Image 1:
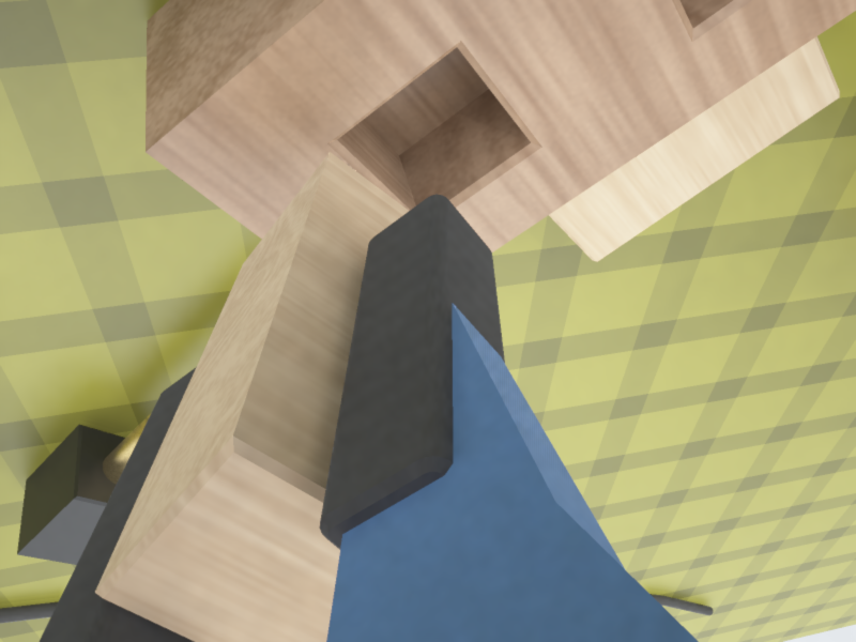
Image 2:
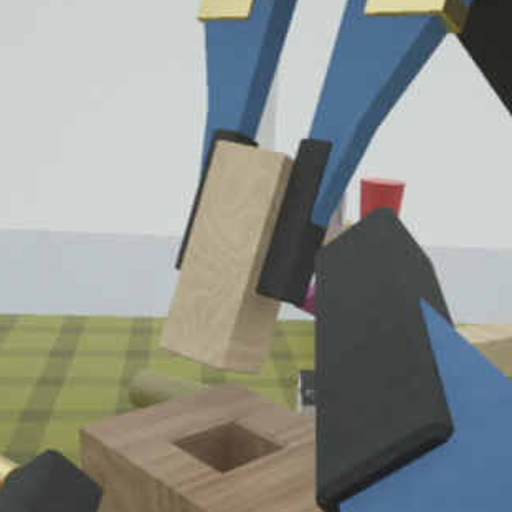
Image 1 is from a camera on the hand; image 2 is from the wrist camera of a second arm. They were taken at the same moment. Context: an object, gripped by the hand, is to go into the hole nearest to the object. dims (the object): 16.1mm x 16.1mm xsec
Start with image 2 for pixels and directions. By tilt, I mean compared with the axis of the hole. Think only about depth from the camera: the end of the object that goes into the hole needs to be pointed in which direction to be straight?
Away from the camera
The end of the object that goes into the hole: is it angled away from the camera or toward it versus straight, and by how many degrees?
Toward the camera, 15°
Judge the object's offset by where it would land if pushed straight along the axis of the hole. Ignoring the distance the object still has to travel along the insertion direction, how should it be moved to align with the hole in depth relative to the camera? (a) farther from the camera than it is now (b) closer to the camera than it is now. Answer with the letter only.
b
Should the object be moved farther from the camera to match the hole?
No
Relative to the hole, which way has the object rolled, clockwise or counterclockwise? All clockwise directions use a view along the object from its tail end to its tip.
counterclockwise
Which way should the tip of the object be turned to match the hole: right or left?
Right
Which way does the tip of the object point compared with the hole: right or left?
Left
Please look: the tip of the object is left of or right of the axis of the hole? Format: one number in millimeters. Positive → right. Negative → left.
-4
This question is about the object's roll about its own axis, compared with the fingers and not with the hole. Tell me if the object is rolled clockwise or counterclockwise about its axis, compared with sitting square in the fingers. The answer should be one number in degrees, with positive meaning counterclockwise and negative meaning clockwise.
13
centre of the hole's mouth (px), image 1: [439, 145]
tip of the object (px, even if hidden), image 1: [348, 252]
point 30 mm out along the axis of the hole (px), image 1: [514, 334]
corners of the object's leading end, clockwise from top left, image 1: [331, 156], [448, 243], [363, 335], [250, 261]
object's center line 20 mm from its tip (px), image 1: [325, 358]
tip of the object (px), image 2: [210, 362]
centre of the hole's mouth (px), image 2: [227, 442]
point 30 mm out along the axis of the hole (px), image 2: [232, 299]
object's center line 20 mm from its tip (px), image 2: [236, 271]
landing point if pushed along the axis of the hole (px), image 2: [208, 415]
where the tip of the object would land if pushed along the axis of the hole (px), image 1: [331, 181]
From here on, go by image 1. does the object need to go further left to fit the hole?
no
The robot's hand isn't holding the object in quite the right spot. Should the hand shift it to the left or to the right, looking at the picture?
It should shift it to the right.
